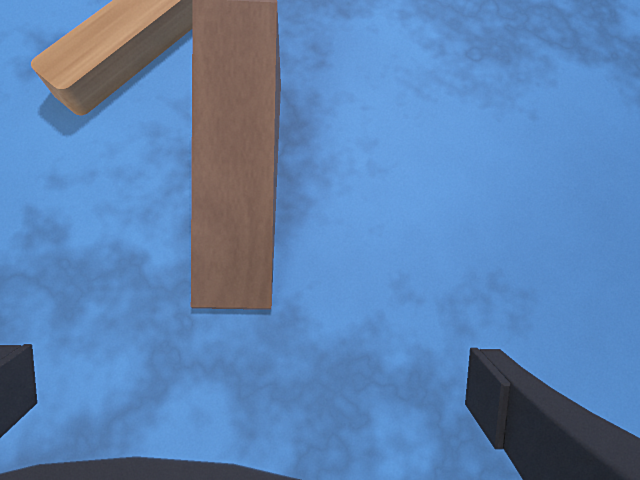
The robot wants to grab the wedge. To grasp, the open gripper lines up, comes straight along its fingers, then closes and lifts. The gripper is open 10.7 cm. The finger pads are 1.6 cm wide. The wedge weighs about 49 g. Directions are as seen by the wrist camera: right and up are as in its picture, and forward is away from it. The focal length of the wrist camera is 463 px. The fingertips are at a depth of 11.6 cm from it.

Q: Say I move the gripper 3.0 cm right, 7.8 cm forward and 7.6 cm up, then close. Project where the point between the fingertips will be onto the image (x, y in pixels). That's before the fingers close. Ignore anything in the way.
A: (354, 138)

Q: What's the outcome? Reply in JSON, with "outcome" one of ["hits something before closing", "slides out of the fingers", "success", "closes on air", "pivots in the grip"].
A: {"outcome": "hits something before closing"}

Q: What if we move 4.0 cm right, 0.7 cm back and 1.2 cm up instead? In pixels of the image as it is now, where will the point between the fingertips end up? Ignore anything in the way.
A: (423, 330)
